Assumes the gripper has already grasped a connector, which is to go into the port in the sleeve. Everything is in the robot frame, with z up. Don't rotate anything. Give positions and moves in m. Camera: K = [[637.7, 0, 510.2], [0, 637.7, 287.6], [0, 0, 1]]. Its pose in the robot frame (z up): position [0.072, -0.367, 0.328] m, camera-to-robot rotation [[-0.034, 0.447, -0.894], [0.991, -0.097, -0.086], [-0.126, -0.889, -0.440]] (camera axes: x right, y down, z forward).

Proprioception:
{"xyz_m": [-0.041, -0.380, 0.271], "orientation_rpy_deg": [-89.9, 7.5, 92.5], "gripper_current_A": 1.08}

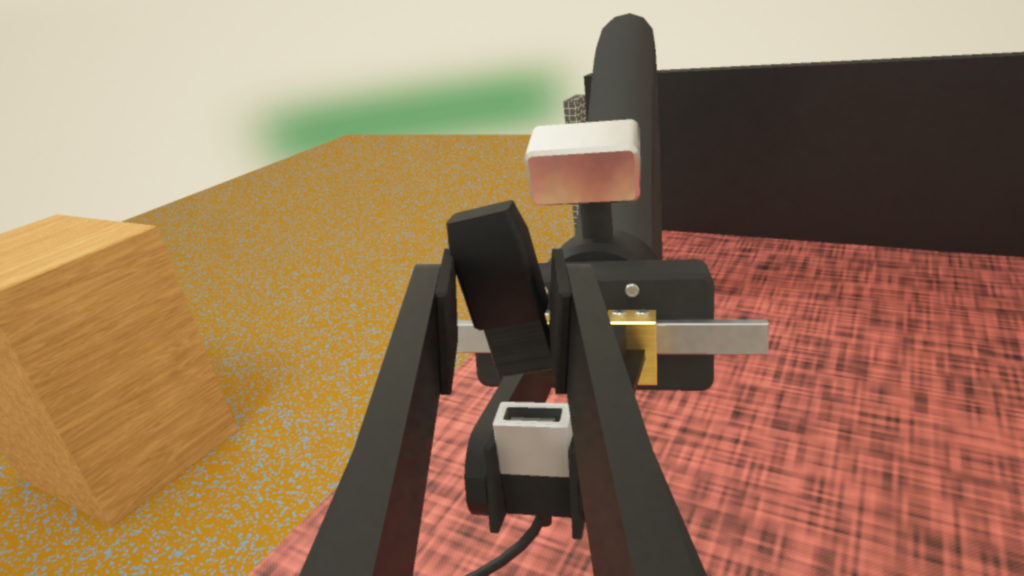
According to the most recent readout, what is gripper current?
1.08 A
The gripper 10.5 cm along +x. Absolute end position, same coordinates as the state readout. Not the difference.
[0.064, -0.380, 0.271]
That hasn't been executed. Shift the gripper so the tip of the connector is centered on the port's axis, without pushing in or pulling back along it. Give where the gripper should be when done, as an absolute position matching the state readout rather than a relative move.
[-0.042, -0.380, 0.271]
